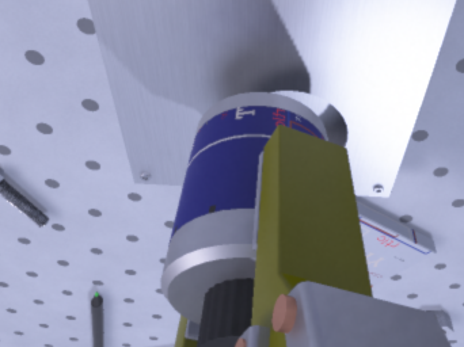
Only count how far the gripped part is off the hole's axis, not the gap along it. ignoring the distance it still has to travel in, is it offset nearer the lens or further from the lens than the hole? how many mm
nearer the lens, 11.5 mm
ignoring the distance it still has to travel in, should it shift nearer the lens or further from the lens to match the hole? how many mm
further from the lens, 11.5 mm
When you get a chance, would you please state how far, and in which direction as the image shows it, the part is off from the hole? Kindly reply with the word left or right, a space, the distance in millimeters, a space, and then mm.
left 9.0 mm
